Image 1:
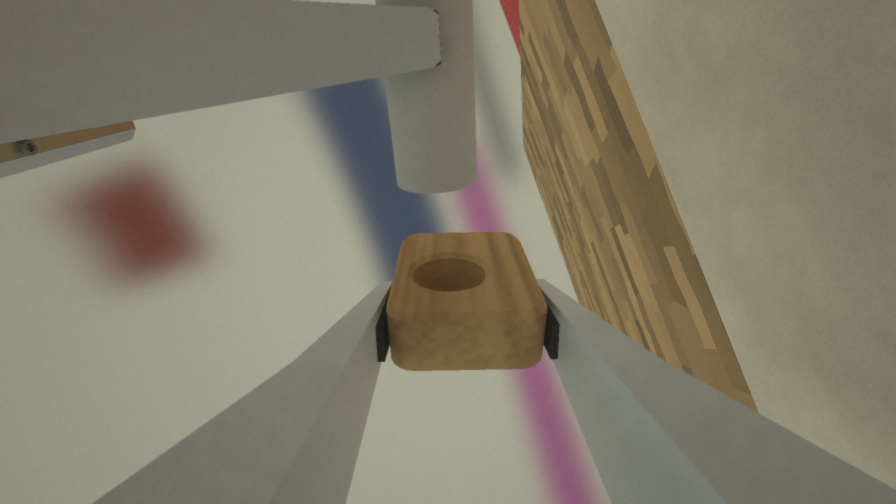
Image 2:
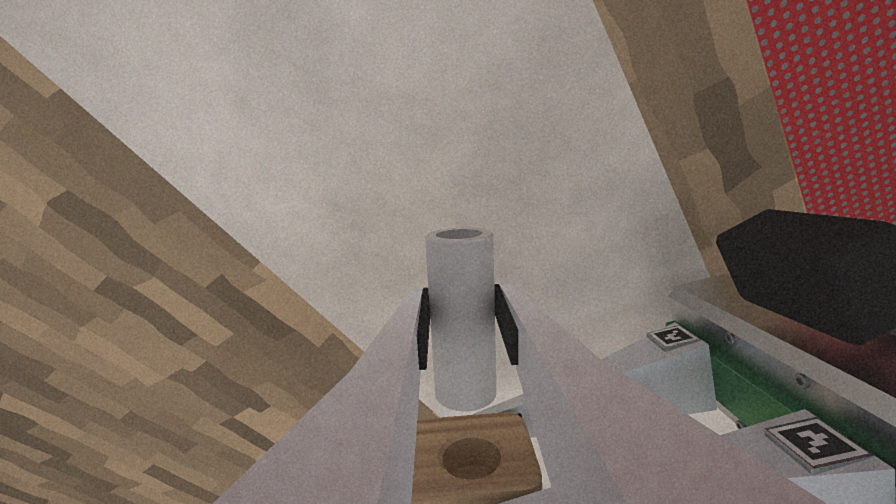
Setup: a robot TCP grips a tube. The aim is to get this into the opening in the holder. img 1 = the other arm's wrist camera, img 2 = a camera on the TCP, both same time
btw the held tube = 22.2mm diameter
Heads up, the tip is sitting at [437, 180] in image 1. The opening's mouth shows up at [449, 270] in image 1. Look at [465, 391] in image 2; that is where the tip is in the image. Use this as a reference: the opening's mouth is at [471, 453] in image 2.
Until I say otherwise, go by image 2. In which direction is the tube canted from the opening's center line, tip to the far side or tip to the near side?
far side
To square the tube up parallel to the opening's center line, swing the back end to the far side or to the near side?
far side
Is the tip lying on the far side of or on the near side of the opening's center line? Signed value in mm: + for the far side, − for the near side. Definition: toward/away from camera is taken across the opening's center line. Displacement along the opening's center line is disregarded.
-2.9
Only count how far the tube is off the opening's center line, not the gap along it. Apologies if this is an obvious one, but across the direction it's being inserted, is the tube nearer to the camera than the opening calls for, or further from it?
nearer
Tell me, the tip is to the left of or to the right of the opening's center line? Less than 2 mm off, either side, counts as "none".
none
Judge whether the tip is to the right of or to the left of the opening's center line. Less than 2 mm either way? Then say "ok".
ok
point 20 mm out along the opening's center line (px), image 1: [448, 208]
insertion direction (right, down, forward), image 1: [0.02, 0.90, 0.43]
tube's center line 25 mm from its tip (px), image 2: [463, 328]
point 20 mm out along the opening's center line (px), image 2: [467, 407]
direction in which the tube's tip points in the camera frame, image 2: [0.05, 0.97, 0.25]
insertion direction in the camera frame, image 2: [0.08, 0.98, 0.21]
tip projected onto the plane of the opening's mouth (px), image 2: [470, 459]
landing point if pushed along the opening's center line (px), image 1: [439, 269]
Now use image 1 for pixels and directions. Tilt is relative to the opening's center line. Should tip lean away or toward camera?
toward
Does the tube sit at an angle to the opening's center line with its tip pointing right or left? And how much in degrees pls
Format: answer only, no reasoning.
right, 2.5°
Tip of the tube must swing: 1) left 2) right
1
